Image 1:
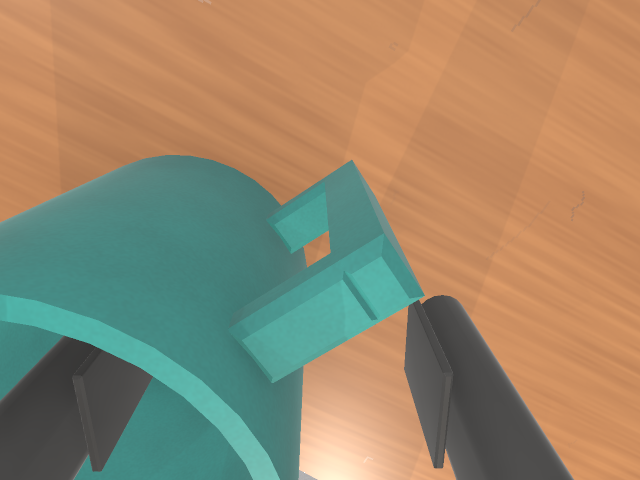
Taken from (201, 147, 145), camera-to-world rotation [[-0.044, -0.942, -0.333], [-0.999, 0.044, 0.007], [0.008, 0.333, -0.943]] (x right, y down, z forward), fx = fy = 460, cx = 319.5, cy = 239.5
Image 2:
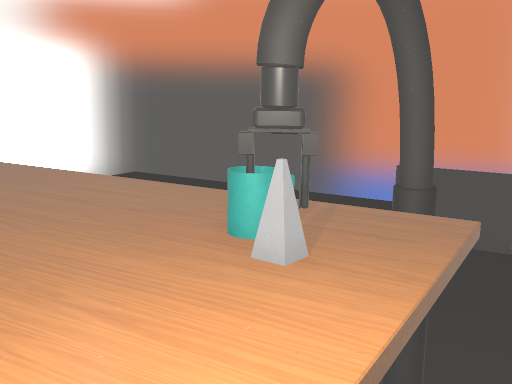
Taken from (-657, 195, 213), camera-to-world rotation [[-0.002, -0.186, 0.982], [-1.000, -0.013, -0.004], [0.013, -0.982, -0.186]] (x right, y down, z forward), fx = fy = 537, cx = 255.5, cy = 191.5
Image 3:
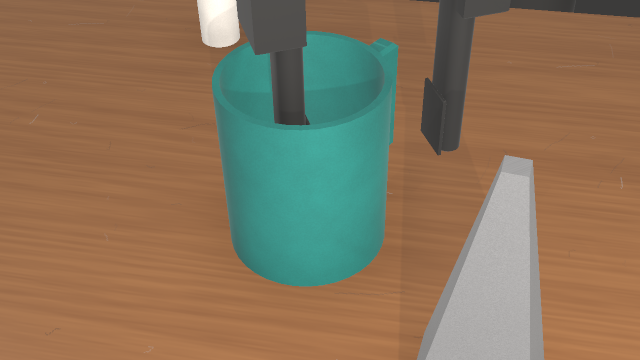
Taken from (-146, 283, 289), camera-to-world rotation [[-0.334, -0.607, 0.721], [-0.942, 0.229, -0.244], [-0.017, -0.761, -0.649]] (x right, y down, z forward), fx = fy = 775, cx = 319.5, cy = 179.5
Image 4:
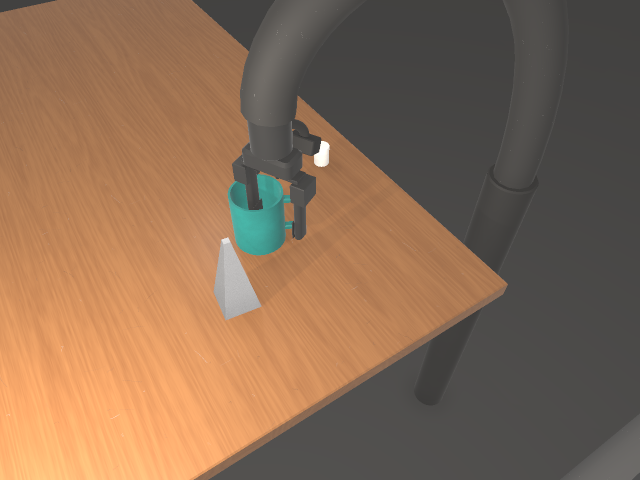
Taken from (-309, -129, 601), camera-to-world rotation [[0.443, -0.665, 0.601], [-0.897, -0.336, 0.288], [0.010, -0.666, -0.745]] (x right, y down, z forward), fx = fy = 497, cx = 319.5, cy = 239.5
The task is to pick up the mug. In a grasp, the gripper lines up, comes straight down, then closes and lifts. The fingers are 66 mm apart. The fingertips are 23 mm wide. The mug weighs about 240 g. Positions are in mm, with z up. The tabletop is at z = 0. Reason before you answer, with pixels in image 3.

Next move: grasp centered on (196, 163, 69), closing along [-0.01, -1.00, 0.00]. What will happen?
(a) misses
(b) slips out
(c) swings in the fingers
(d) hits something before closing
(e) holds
Open fingertips: (266, 65) and (381, 43)
Their height above the table: 69 mm
Way in: clear.
Between the pads: nothing. They close 5 mm to the side of it.
Answer: a
